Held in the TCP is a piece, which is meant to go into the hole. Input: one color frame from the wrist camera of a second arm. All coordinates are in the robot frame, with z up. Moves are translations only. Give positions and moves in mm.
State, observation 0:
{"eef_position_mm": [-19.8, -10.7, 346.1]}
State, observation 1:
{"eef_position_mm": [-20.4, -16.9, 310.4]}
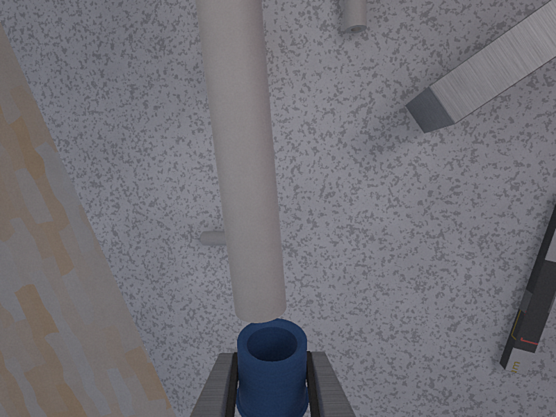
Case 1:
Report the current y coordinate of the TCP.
-16.9 mm
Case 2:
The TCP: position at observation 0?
[-19.8, -10.7, 346.1]
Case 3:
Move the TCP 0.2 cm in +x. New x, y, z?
[-18.4, -16.9, 310.4]
